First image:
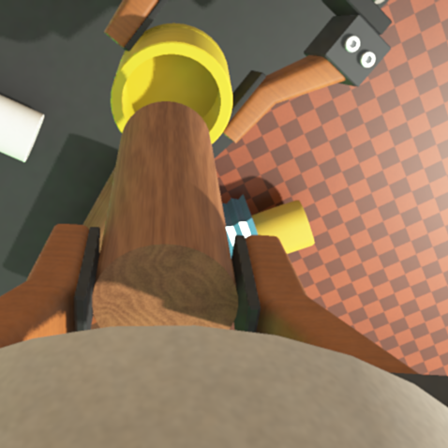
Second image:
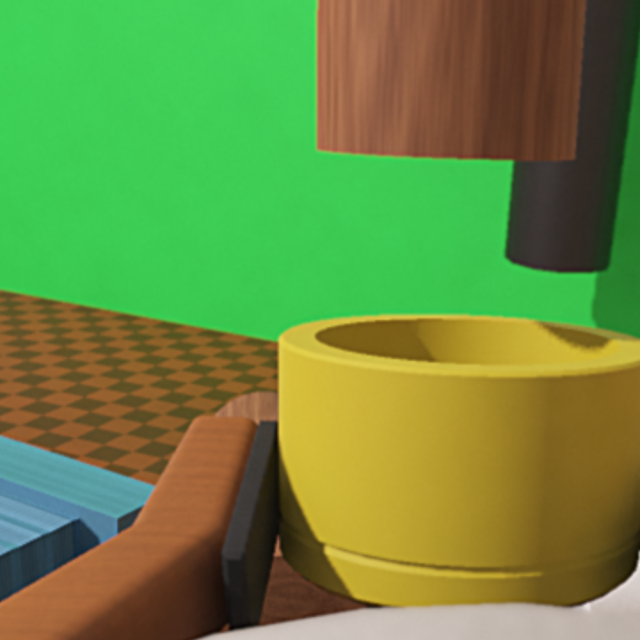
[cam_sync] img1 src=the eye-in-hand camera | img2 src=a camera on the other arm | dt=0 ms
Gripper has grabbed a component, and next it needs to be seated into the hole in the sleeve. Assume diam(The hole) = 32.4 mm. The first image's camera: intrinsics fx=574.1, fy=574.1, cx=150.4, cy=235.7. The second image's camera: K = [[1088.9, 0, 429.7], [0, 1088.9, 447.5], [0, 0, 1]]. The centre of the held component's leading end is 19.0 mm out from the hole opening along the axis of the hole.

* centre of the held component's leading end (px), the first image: [165, 145]
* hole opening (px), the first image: [171, 103]
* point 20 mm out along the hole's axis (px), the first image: [169, 128]
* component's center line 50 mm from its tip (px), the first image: [165, 229]
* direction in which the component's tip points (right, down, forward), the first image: [0.02, -0.52, 0.85]
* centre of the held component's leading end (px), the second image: [445, 153]
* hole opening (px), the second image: [467, 338]
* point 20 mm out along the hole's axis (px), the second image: [475, 143]
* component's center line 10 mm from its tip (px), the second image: [449, 53]
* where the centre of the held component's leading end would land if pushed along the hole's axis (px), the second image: [439, 331]
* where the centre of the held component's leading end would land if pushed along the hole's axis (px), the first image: [167, 120]
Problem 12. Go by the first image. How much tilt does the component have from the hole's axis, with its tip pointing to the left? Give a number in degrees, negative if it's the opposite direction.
1.8
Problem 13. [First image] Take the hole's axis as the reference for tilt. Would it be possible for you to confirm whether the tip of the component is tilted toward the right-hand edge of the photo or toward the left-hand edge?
It is tilted toward the left-hand edge.
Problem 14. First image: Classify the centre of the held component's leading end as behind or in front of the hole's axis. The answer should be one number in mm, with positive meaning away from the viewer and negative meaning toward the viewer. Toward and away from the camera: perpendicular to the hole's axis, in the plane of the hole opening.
6
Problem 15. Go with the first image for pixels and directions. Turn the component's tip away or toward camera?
toward
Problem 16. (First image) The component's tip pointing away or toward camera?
away
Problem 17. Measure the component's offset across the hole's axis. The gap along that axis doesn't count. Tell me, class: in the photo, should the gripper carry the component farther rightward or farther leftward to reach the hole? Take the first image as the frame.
It should carry it farther rightward.
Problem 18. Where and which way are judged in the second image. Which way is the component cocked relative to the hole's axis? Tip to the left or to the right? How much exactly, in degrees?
left, 0.2°
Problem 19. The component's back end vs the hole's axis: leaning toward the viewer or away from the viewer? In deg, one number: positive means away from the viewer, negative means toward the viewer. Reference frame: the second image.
-3.2
